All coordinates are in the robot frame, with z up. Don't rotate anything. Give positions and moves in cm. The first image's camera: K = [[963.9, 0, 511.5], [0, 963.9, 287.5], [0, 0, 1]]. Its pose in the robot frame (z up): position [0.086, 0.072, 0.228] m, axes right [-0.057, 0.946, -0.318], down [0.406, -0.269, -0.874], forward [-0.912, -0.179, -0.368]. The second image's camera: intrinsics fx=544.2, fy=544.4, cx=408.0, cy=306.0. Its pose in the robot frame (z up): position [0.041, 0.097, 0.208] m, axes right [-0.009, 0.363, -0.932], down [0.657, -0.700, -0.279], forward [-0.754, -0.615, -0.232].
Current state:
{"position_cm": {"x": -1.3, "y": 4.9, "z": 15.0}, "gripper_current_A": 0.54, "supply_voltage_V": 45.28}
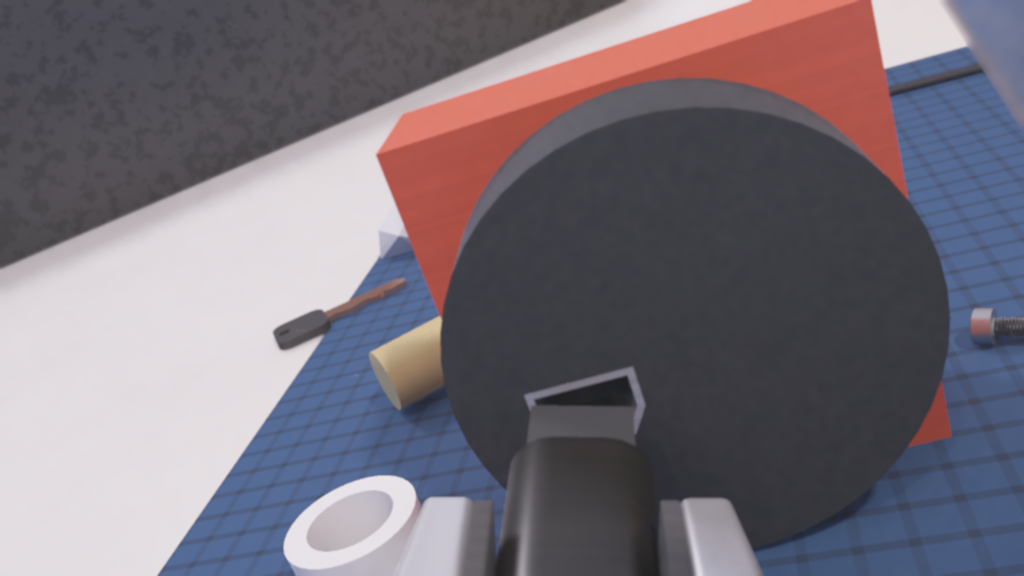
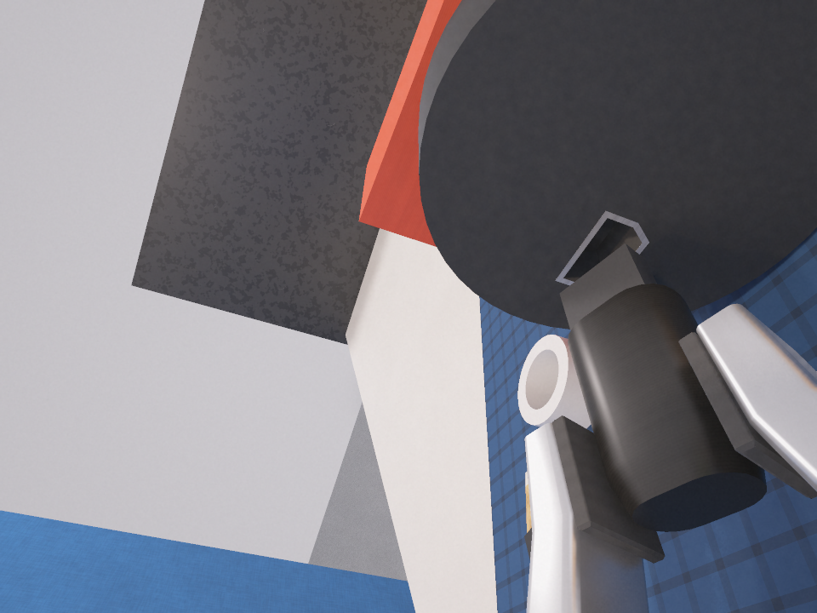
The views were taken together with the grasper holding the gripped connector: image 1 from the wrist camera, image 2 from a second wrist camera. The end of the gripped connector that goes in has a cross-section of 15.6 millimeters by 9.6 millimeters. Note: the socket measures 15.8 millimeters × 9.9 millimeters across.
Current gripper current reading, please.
0.54 A

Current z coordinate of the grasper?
15.0 cm

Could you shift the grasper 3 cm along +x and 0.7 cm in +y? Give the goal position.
{"x": 1.7, "y": 5.6, "z": 15.0}

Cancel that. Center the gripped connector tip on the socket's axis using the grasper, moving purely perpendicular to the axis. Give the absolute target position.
{"x": -1.3, "y": 5.0, "z": 14.9}
